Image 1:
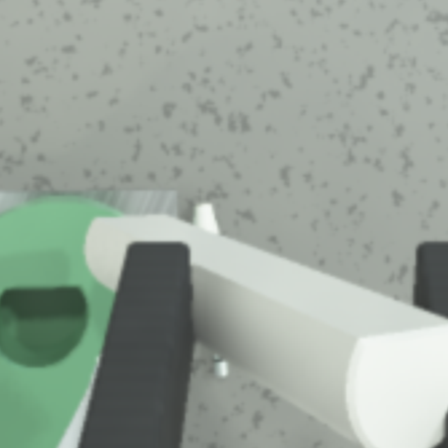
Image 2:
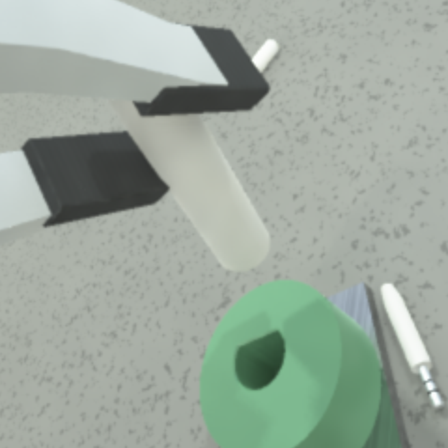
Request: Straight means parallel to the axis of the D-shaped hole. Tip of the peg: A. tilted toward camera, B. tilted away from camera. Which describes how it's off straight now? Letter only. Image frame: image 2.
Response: B
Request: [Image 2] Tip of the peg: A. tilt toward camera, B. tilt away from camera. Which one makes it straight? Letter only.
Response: A
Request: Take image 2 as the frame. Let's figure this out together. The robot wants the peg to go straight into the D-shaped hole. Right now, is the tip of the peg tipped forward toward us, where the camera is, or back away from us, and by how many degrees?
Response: Back away from us, 15 degrees.
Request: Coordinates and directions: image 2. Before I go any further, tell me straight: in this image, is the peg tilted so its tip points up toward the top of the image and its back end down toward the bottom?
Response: No
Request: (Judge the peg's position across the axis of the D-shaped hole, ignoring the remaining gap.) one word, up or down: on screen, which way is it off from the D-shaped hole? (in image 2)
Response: up
